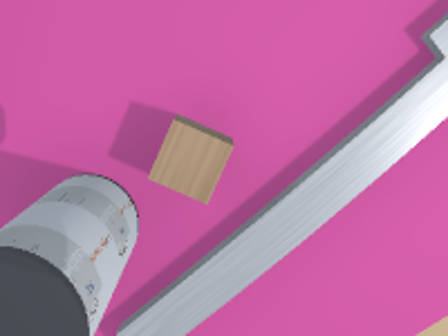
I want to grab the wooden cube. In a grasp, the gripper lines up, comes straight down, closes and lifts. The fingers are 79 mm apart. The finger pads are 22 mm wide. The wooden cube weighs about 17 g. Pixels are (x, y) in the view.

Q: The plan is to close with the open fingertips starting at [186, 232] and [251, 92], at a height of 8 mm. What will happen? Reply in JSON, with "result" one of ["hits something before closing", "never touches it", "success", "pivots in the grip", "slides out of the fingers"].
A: {"result": "success"}
